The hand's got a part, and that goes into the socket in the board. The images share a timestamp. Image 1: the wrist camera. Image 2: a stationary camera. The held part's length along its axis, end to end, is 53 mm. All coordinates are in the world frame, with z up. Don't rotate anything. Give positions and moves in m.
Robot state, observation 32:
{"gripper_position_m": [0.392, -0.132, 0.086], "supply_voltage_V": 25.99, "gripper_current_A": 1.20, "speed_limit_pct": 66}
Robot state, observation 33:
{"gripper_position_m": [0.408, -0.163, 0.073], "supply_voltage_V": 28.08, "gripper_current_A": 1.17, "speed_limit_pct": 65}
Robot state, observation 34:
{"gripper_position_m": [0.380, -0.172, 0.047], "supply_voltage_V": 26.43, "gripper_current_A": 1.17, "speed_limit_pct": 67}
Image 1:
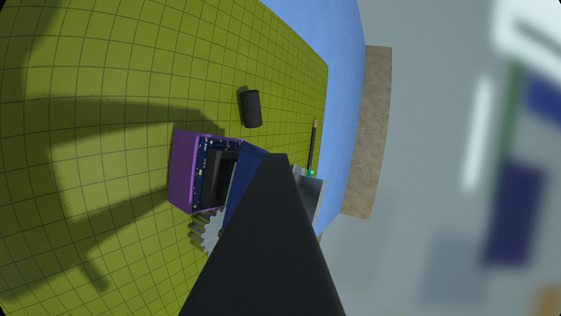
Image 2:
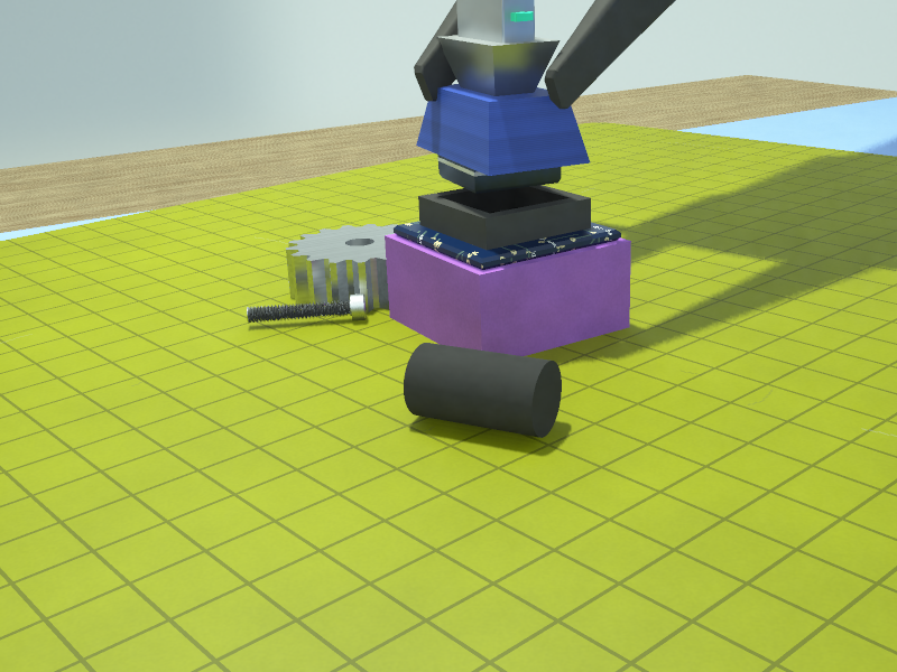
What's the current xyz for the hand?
[0.380, -0.172, 0.047]
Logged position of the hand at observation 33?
[0.408, -0.163, 0.073]
